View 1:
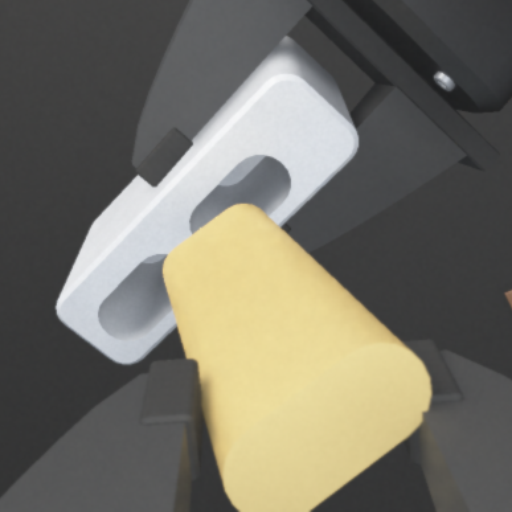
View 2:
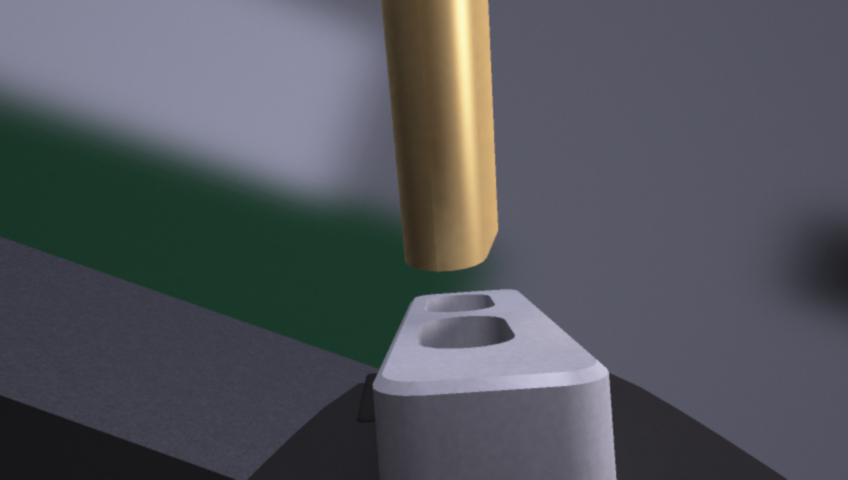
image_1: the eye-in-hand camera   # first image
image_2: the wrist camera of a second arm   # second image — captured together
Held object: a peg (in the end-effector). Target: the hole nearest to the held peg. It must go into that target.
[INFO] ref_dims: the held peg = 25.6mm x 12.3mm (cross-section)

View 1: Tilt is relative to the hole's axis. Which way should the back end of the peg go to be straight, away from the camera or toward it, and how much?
Away from the camera, 13 degrees.

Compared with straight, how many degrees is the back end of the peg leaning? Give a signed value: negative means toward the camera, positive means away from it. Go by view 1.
-13°

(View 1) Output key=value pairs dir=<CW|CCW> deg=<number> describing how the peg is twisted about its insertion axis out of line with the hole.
dir=CW deg=13

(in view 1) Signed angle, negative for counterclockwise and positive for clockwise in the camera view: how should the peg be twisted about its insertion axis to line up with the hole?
-13°

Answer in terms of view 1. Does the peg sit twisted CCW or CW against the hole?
It sits twisted 13° CW.

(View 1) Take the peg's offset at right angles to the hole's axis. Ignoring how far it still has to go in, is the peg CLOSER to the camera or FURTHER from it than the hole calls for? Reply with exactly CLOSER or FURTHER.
FURTHER

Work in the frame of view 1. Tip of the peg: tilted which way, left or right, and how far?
10° to the left

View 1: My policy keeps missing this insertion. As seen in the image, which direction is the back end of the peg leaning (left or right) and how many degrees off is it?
Right, 10 degrees

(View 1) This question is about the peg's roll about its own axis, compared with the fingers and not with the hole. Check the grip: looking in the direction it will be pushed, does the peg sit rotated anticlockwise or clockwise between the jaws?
It sits rotated anticlockwise between the jaws.

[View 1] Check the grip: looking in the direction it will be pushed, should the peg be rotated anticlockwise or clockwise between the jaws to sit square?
It should be rotated clockwise between the jaws.

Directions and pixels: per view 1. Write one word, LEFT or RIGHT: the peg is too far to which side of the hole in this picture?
LEFT
